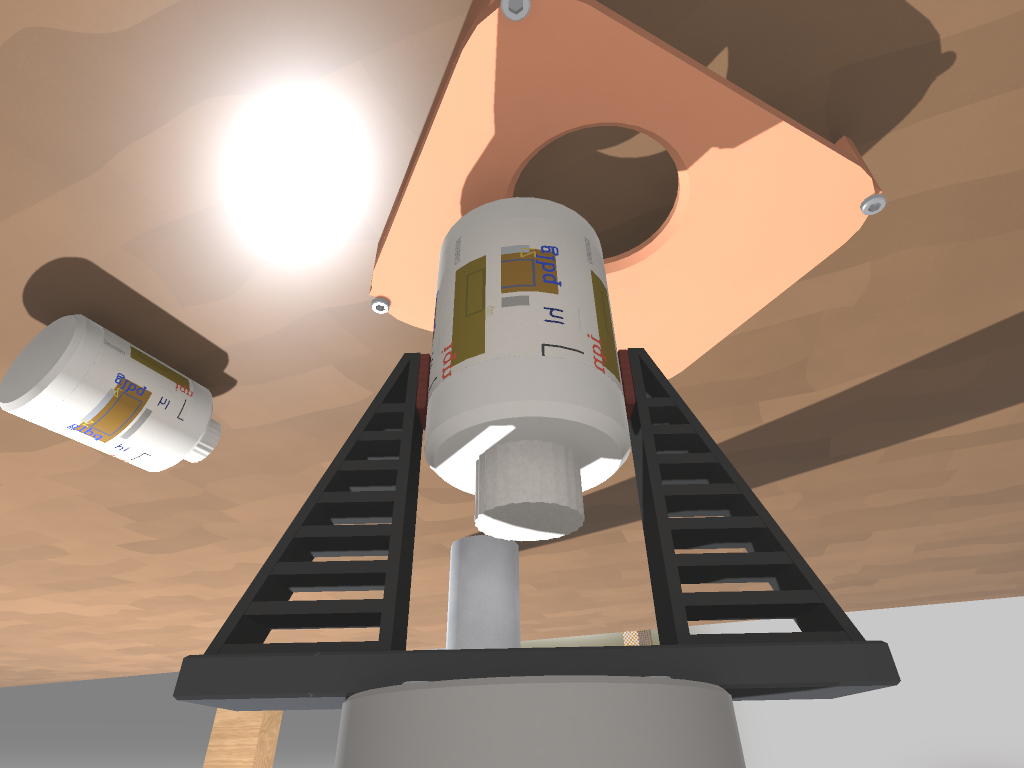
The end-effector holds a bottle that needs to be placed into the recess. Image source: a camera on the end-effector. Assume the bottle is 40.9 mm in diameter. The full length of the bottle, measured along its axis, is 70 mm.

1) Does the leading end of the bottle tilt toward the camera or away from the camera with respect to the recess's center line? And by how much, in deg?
0°
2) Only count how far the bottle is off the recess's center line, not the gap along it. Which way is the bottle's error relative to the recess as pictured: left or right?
Left
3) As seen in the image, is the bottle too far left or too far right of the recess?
Too far left
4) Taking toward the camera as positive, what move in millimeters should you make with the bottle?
5 mm
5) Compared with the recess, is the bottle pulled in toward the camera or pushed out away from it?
Pushed out
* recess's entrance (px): (595, 209)
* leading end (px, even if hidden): (520, 259)
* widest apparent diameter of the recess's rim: 172 px
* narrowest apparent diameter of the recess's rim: 135 px
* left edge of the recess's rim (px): (512, 219)
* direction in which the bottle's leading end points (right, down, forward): [-0.02, -0.83, 0.55]
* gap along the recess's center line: 9 mm
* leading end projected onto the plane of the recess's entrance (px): (519, 234)
